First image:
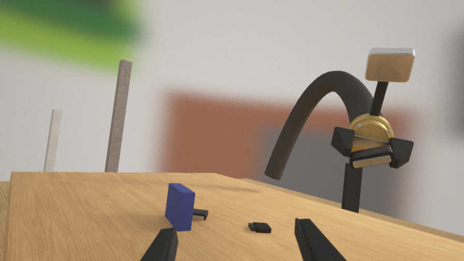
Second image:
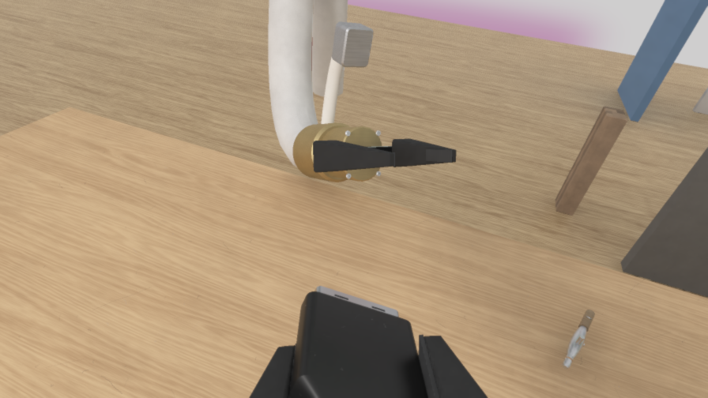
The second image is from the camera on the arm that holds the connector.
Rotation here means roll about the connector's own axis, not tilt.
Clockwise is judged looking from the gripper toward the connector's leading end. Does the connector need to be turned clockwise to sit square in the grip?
No

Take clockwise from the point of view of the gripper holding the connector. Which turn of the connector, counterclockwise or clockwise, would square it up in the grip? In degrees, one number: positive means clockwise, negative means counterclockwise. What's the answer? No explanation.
-26.7
